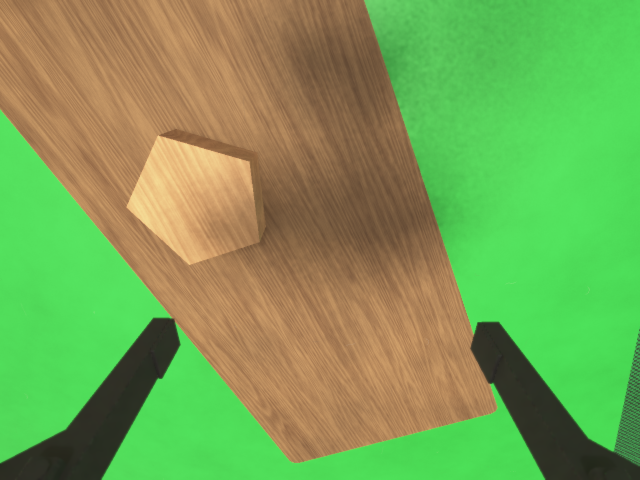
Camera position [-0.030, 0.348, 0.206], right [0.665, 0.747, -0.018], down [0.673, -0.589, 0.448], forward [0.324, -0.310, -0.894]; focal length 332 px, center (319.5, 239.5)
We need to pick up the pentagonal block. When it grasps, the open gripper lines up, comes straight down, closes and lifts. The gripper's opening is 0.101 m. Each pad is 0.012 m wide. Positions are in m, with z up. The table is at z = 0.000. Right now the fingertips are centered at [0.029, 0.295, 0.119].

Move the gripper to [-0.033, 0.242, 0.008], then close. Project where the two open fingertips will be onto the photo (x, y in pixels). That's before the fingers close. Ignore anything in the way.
[117, 193] and [276, 194]

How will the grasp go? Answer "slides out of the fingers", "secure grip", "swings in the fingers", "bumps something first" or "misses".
secure grip
